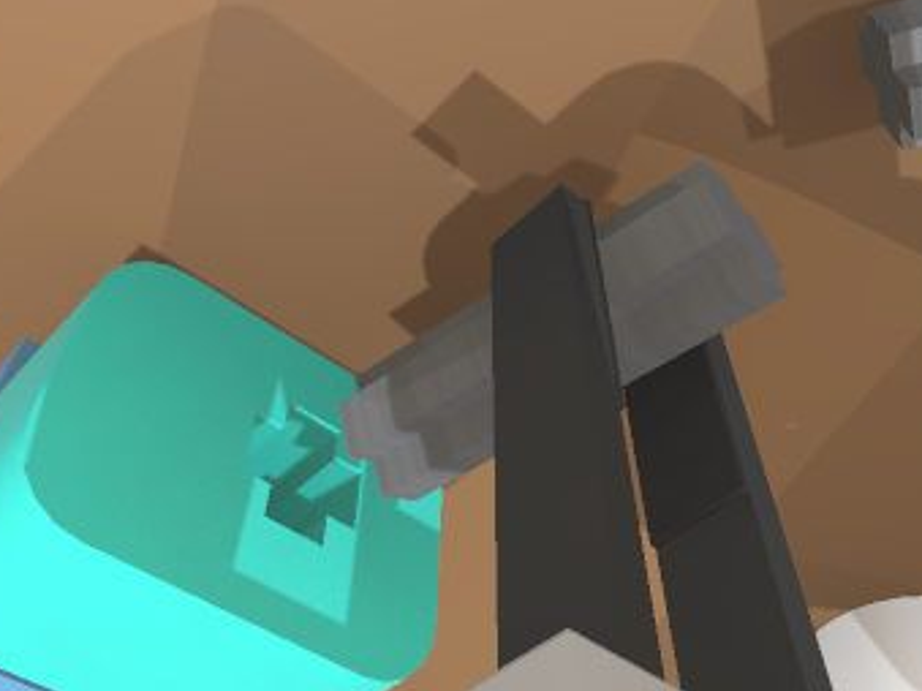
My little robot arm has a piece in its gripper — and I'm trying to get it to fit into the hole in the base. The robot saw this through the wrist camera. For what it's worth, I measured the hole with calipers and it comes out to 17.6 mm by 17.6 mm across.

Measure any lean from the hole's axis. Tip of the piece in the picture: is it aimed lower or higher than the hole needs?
higher

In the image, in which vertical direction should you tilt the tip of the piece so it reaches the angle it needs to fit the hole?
Down

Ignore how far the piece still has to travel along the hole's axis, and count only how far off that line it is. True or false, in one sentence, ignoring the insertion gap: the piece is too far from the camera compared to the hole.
True, it is too far from the camera.

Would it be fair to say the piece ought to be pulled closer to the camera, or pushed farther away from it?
pulled

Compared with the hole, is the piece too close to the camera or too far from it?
Too far

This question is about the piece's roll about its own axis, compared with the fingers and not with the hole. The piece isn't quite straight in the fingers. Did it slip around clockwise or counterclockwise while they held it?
It slipped around counterclockwise, 26 degrees.

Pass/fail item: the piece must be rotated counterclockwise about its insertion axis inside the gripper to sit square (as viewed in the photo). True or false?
False

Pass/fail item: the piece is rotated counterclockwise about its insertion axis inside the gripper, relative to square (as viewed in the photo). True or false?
True

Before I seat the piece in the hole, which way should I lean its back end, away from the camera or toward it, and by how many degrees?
Toward the camera, by 5 degrees.

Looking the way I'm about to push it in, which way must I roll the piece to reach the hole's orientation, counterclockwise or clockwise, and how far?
Clockwise, 26°.

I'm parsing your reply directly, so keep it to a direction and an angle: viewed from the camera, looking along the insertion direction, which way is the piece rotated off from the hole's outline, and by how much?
counterclockwise 26°

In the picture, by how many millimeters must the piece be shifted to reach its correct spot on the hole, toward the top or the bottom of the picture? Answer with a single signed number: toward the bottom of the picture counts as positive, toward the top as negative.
-3.1 mm

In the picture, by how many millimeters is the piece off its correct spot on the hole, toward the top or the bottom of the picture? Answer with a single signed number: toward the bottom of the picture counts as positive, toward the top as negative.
+3.1 mm

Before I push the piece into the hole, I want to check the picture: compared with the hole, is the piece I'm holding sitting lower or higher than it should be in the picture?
lower
